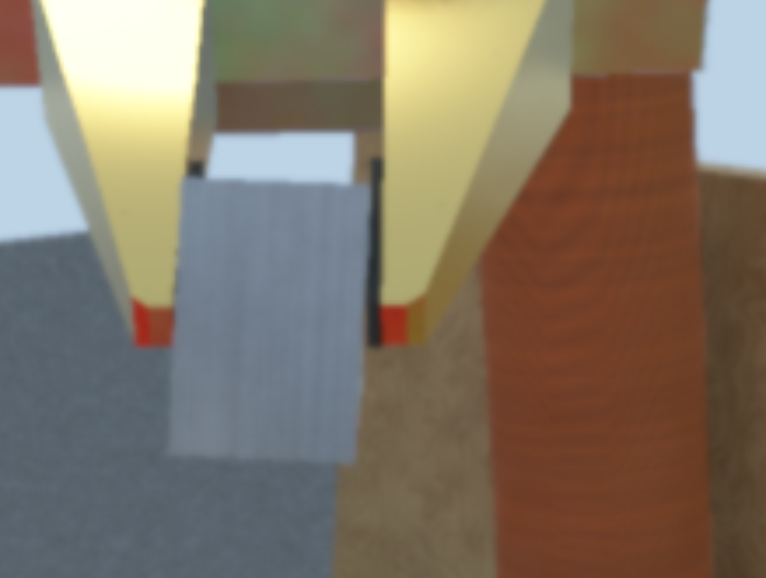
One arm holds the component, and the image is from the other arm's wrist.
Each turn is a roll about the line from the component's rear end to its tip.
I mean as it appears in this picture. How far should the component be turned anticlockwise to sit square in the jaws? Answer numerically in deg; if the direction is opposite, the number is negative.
3.0

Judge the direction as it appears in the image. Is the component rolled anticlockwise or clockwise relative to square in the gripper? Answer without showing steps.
Clockwise

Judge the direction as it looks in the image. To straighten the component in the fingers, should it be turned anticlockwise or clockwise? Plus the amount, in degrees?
3.0 degrees anticlockwise

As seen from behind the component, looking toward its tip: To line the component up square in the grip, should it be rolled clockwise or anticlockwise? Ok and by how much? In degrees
3.0 degrees clockwise
